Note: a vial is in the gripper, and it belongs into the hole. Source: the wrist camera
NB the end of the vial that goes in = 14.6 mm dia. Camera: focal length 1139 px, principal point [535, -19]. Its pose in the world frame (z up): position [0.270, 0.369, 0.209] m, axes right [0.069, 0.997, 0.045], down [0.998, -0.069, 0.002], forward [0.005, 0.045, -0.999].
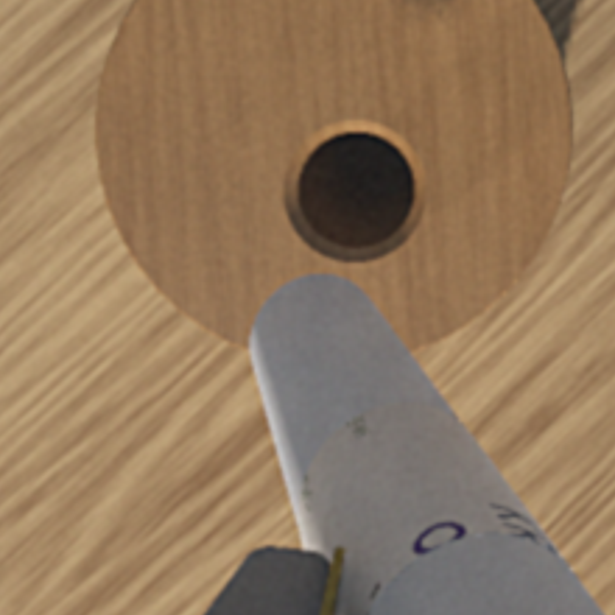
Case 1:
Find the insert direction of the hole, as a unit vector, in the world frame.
[0.00, 0.00, -1.00]
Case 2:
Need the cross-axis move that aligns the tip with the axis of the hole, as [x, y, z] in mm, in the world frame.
[-11.5, 2.4, 0.0]
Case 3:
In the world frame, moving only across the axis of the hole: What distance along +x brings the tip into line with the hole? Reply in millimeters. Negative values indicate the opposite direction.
-11.5
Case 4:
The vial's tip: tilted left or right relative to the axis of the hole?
Left
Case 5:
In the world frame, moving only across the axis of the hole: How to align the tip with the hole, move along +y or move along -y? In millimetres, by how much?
+y, 2.4 mm
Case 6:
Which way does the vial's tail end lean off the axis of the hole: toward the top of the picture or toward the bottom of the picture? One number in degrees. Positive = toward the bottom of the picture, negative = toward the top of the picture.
-1.3
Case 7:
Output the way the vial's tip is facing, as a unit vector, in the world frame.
[0.00, -0.28, -0.96]
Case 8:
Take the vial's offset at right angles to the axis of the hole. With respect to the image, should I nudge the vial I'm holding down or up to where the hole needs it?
up
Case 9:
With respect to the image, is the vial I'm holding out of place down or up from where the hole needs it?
down
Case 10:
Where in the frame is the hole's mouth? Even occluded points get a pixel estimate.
[355, 191]
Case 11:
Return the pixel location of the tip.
[315, 335]
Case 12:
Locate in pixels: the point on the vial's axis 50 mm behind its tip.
[407, 523]
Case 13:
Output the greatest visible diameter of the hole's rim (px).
120 px
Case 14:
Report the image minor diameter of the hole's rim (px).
117 px
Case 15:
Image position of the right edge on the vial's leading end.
[372, 330]
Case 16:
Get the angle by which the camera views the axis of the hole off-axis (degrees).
12.2 degrees
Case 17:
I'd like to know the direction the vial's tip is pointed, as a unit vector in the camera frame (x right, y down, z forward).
[-0.32, 0.02, 0.95]
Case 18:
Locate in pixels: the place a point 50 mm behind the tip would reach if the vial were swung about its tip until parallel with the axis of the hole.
[210, 557]
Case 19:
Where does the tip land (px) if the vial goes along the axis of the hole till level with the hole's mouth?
[343, 276]
